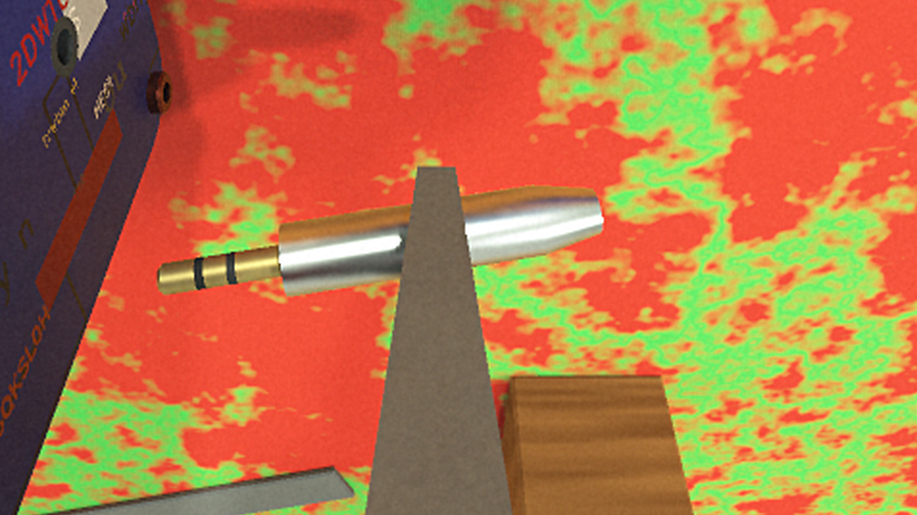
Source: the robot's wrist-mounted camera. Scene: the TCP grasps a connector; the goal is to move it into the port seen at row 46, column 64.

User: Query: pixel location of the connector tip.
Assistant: (159, 279)
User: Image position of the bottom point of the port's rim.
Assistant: (63, 65)
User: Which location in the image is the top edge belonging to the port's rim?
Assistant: (66, 28)
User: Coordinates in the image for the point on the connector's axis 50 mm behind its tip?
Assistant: (589, 211)
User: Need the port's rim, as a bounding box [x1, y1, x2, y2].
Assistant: [56, 28, 72, 65]
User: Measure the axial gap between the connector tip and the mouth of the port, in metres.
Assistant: 0.0063 m
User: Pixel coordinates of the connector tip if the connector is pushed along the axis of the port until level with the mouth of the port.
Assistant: (103, 280)
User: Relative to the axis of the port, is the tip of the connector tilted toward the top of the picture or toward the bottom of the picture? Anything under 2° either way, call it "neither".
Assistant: down
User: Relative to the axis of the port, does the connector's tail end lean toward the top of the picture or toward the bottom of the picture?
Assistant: up
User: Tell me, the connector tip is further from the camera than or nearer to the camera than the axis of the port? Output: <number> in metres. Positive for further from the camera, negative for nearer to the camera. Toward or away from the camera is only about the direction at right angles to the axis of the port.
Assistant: 0.0143
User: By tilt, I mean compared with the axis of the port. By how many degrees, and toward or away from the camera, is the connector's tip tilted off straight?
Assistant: 3.8 degrees, toward the camera.
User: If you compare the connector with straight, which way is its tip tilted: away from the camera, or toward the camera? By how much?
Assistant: Toward the camera, 3.8 degrees
